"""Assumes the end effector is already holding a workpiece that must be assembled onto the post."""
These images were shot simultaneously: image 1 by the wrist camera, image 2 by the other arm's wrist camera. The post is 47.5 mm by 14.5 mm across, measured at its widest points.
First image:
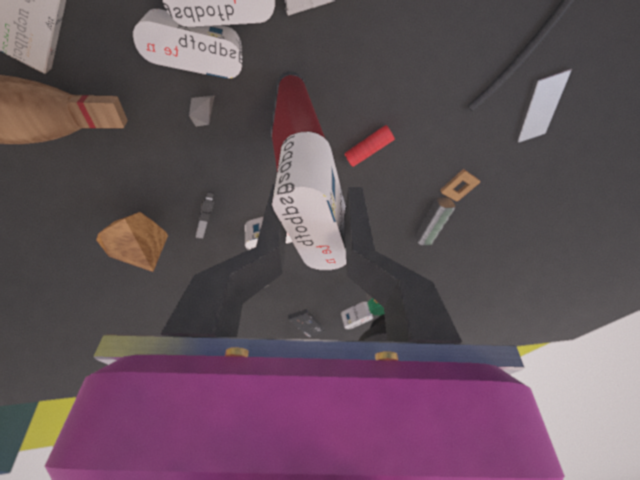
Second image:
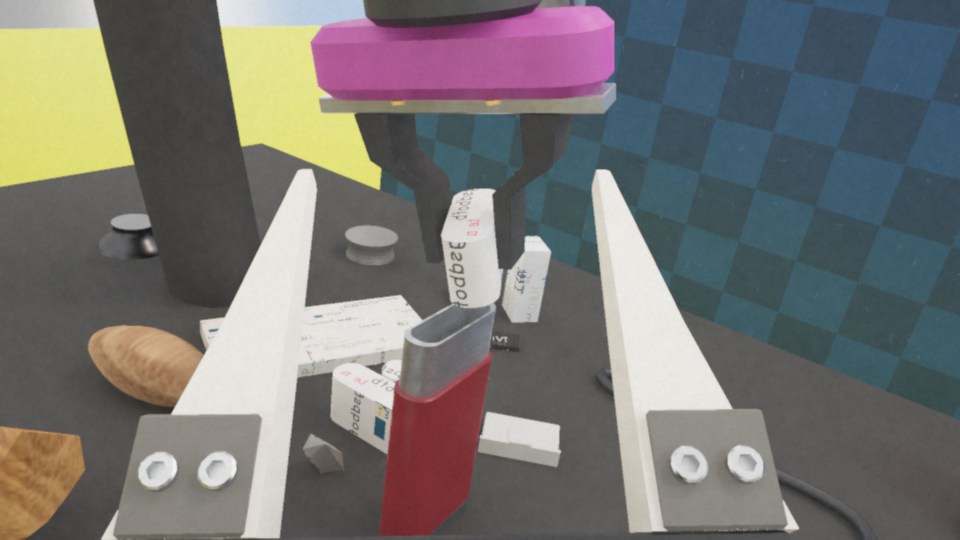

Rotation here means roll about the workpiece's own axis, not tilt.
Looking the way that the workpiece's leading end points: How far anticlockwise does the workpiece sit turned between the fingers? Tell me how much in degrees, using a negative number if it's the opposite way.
15.5
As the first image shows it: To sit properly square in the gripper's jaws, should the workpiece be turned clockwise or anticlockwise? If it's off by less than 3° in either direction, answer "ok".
Clockwise
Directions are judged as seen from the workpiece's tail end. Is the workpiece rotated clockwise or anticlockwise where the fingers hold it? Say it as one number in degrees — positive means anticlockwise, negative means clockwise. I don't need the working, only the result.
15.5
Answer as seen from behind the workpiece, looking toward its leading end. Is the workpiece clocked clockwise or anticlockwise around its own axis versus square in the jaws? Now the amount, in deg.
Anticlockwise, 15.5°
